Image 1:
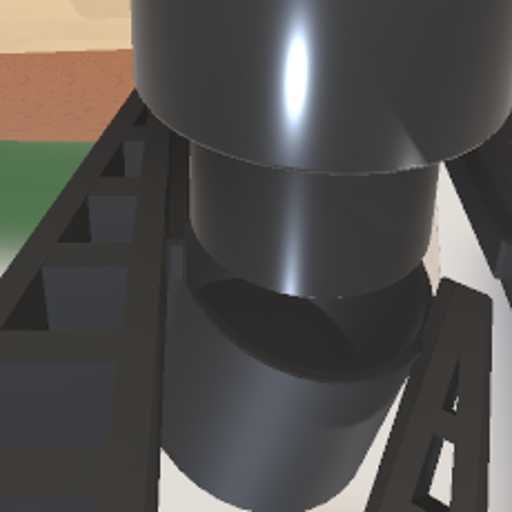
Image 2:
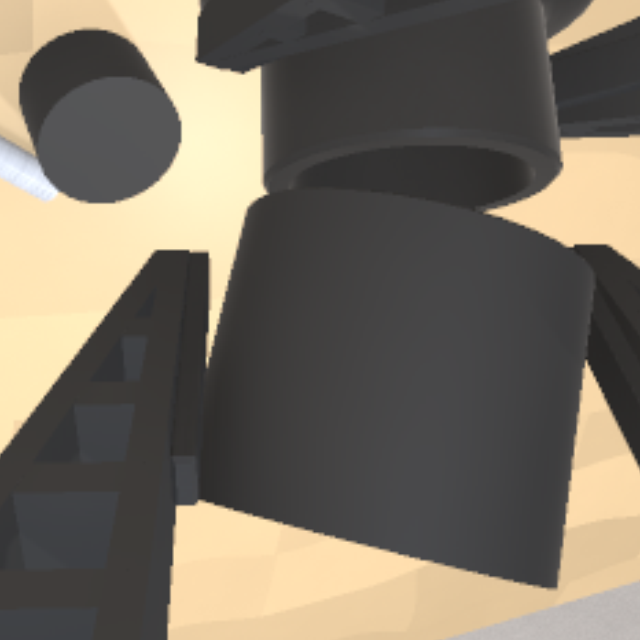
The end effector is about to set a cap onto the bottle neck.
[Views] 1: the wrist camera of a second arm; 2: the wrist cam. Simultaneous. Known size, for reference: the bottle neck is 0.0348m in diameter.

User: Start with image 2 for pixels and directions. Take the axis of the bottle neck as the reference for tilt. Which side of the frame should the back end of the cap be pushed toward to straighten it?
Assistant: Right
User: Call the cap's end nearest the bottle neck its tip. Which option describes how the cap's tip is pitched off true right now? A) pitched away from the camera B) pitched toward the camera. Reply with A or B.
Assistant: A
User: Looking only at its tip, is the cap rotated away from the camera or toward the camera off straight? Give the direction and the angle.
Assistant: Away from the camera, 3°
